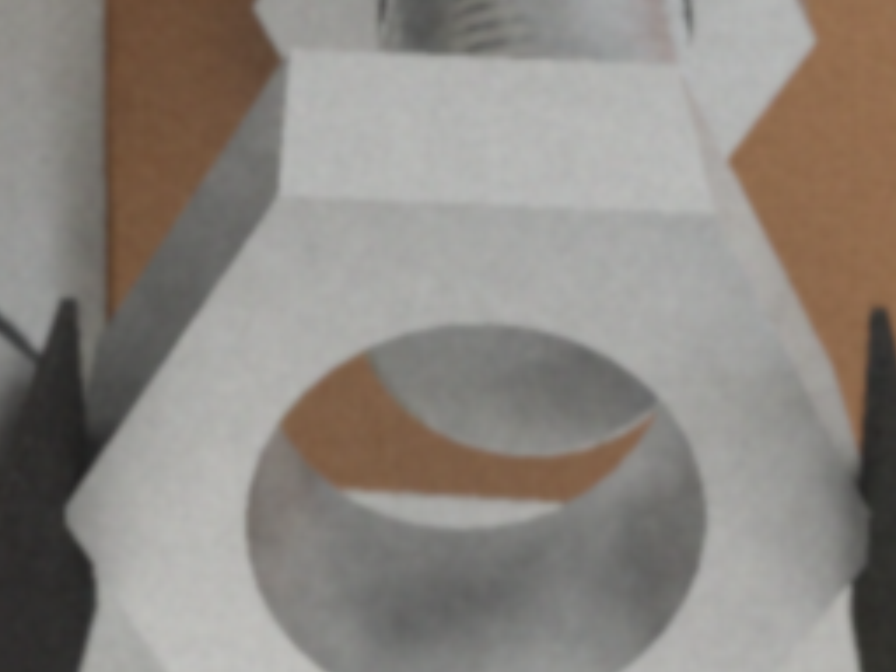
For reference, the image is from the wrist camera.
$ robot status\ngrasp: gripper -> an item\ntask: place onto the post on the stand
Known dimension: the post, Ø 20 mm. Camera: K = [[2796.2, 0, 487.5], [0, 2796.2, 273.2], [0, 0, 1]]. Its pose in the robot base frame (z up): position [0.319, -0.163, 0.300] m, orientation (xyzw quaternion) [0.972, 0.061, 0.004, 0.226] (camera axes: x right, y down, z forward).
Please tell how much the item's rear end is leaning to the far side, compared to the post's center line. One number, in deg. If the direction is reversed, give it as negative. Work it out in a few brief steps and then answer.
Leading end at [466, 351]
10 mm back along its center line: [472, 450]
If it were straight, that would be at [461, 450]
The difference has a component of 0.0 px to the far side
At about 18.46 px/mm, that's 0.0 / 18.46 = 0.0 mm
Its rear end leans asin(0.0 / 10) = 0° that way
=> 0
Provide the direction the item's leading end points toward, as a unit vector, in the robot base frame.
[-0.05, 0.00, -1.00]
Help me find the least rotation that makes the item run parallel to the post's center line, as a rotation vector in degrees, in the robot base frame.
[0, -3, 0]
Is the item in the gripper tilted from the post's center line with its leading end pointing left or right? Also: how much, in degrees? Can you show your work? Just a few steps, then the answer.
Leading end at [466, 351]
10 mm back along its center line: [472, 450]
If it were straight, that would be at [461, 450]
The difference has a component of 10.8 px right
At about 21.22 px/mm, that's 10.8 / 21.22 = 0.5 mm
Its rear end leans asin(0.5 / 10) = 3° that way, so its leading end points left
=> 3° left
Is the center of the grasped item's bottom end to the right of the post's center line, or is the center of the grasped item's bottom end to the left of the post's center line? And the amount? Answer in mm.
3.3 mm left
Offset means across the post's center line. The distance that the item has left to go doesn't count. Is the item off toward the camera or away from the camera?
toward the camera
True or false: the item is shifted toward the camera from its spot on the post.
True
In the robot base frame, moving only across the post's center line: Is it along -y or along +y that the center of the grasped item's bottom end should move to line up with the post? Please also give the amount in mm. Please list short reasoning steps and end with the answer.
Move right ≈ 3.3 mm, along [1.00, 0.09, 0.00]
Move to the far side ≈ 0.7 mm, along [0.09, -1.00, 0.00]
y: 3.3 × 0.09 + 0.7 × -1.0 = -0.4 mm
=> 0.4 mm -y
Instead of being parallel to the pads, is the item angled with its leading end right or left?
left
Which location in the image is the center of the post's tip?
[531, 302]
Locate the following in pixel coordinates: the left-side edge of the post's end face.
[360, 296]
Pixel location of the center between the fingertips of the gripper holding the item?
[472, 459]
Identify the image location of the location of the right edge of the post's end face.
[703, 308]
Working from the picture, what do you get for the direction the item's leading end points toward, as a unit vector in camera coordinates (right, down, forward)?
[-0.03, -0.44, 0.90]
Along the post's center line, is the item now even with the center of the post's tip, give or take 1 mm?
no
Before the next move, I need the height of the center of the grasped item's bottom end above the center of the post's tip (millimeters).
7.1
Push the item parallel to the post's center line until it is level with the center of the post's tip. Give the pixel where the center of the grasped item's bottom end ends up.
[470, 288]
